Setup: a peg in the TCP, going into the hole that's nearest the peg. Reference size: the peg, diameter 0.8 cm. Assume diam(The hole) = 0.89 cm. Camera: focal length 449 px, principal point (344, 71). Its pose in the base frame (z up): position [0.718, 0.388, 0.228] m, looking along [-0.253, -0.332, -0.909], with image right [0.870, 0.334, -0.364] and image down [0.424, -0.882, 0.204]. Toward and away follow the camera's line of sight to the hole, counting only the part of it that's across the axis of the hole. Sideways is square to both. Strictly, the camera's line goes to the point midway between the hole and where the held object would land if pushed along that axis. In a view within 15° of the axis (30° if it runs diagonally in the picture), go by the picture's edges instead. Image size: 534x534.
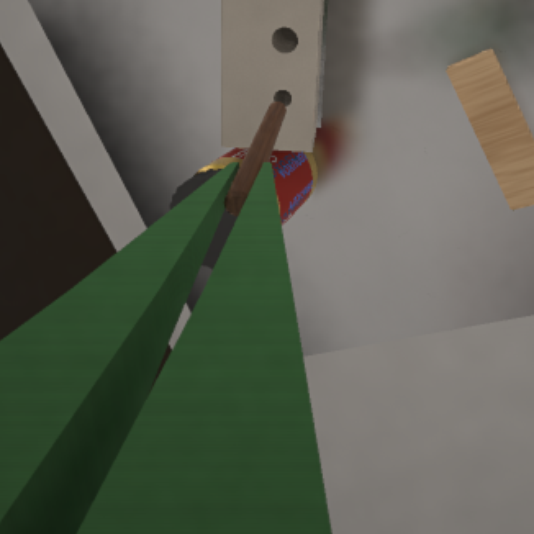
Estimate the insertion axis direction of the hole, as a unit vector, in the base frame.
[-0.35, -0.11, -0.93]

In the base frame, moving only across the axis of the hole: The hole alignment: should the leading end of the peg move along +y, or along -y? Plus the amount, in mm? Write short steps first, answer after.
Move right ≈ 0.2 mm, along [0.94, -0.08, -0.34]
Move farther from the camera ≈ 1.0 mm, along [-0.04, -0.99, 0.13]
y: 0.2 × -0.08 + 1.0 × -0.99 = -1.0 mm
Answer: -y, 1.0 mm

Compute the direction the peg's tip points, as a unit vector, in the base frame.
[-0.36, -0.10, -0.93]
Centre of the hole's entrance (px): (282, 98)
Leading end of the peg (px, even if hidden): (277, 109)
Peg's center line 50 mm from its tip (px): (257, 159)
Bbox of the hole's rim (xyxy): [273, 89, 291, 107]
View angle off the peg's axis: 21°
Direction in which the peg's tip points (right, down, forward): [0.00, -0.25, 0.97]
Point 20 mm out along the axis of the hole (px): (276, 112)
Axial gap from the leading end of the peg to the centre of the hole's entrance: 18.7 mm
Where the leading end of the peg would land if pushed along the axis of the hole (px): (283, 96)
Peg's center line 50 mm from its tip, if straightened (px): (256, 157)
